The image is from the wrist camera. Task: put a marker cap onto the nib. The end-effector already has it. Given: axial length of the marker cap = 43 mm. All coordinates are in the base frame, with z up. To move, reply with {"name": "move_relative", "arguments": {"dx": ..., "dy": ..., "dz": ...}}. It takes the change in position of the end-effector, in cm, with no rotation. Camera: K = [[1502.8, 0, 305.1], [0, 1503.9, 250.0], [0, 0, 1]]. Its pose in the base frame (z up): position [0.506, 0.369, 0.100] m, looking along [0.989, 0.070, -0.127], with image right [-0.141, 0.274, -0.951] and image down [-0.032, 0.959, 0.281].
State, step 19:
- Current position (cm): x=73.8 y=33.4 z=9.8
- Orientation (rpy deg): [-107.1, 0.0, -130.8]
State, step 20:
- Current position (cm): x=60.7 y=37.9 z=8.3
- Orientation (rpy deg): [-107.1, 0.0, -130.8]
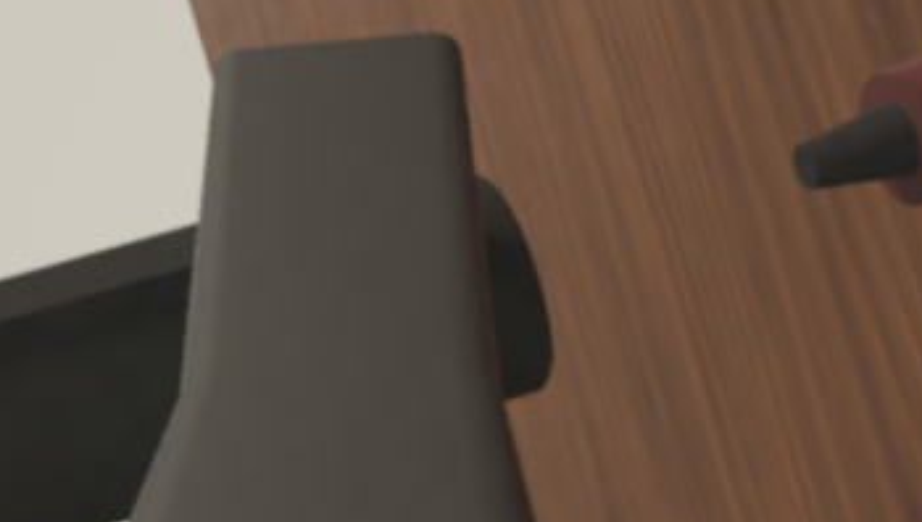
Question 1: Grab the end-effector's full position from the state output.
x=60.7 y=37.9 z=8.3
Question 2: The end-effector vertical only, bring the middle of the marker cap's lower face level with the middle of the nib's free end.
{"name": "move_relative", "arguments": {"dx": 0.0, "dy": 0.0, "dz": -2.3}}
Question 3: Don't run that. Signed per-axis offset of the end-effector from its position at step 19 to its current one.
x=-13.1 y=4.5 z=-1.5
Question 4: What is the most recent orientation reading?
[-107.1, 0.0, -130.8]
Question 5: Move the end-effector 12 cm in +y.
{"name": "move_relative", "arguments": {"dx": 0.0, "dy": 12.0, "dz": 0.0}}
